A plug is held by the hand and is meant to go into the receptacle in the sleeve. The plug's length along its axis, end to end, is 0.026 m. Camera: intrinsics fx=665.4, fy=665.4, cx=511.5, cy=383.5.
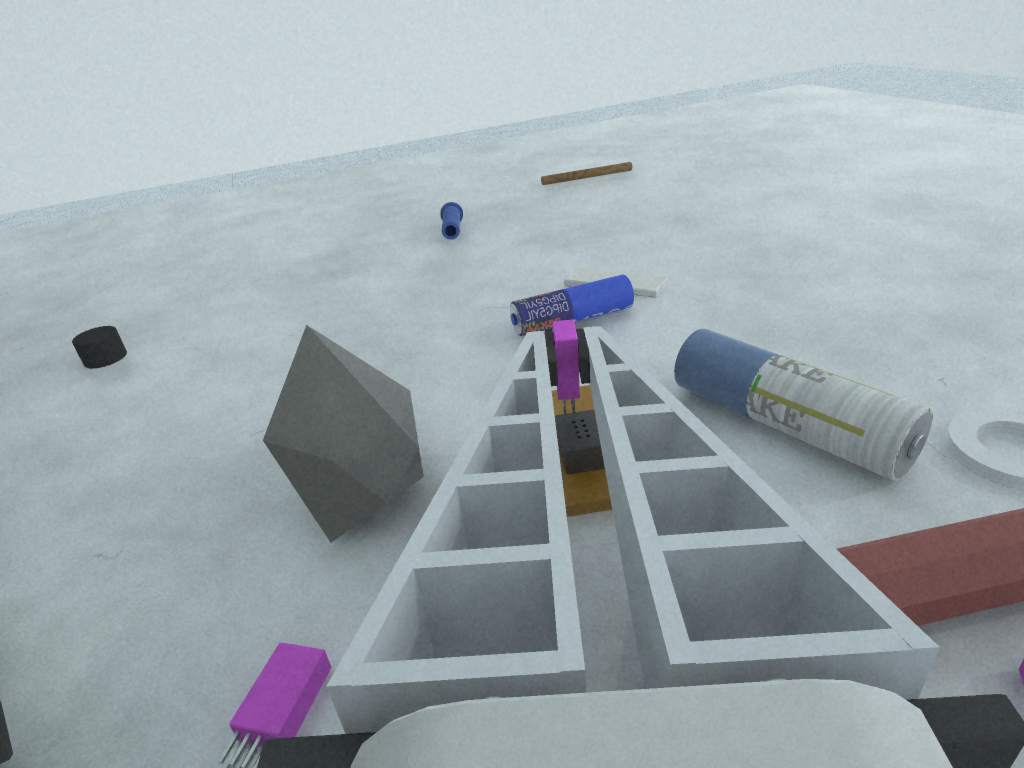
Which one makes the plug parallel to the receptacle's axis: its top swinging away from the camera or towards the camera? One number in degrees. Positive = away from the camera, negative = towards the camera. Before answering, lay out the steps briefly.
Tip at (568, 406)
20 mm back along its center line: (565, 347)
If it were straight, that would be at (564, 346)
The difference has a component of 0.9 px towards the camera
At about 1.75 px/mm, that's 0.9 / 1.75 = 0.5 mm
Its top leans asin(0.5 / 20) = 1° that way, so its tip points away from the camera
Answer: 1
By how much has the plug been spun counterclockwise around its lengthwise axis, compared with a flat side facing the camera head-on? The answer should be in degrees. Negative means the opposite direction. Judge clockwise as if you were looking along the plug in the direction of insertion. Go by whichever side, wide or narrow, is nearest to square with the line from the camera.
3
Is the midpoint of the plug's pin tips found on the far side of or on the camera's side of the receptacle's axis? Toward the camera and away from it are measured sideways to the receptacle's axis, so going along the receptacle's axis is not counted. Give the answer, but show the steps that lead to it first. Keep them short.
Tip at (568, 406), receptacle at (580, 428)
Gap along the axis ≈ 3.3 mm
Pushed straight in, it lands at (569, 415)
Its miss has a component of 14.1 px away from the camera
Scale that way ≈ 1.99 px/mm
Offset = 14.1 / 1.99 = 7.1 mm
Answer: Far side
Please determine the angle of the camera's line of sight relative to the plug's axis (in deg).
55
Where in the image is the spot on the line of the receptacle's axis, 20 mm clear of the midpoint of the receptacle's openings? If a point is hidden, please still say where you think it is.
(577, 368)
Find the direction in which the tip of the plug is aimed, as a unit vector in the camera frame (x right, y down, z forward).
[0.09, 0.83, 0.55]
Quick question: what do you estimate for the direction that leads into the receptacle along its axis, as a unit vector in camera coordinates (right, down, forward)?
[0.10, 0.85, 0.52]
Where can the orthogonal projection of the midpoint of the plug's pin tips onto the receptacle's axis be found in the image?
(580, 419)
